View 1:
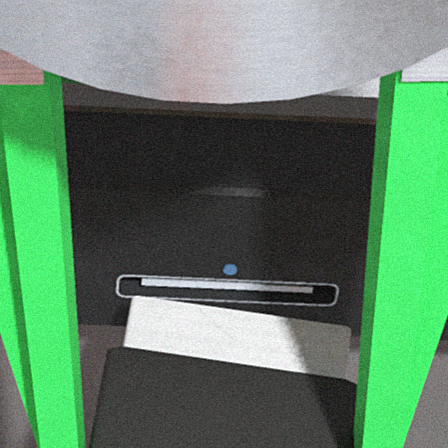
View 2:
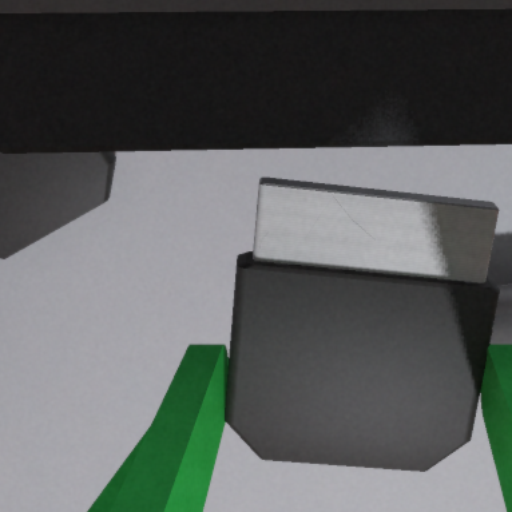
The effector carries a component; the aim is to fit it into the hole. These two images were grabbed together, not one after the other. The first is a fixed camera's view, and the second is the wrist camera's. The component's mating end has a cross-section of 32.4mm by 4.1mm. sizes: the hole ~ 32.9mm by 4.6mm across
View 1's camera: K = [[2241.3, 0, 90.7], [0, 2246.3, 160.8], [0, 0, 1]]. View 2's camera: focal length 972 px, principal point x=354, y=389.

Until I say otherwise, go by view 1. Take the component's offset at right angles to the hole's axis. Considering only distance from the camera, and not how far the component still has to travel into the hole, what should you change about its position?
Move it farther from the camera

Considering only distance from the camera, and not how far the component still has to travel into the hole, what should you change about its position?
Move it farther from the camera

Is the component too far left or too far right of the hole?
right

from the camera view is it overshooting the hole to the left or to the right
to the right

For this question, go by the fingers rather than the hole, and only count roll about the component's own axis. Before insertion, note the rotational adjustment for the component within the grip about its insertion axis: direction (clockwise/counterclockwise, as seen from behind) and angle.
Counterclockwise, 5°

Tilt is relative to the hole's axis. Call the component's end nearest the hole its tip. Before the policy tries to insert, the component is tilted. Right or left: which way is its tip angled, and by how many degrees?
Right, 7 degrees

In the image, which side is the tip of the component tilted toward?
Right
